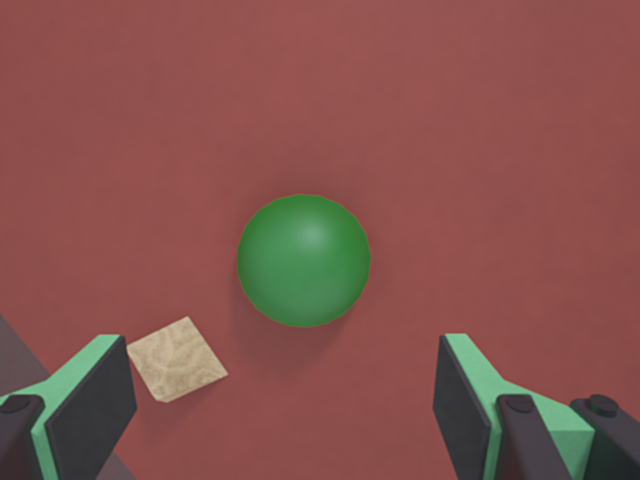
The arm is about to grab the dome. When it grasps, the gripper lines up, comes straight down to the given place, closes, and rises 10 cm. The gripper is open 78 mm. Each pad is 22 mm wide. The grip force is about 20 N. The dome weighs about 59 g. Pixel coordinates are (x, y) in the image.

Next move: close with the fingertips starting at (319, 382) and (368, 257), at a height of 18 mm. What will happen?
A finger hits the dome on the way in.
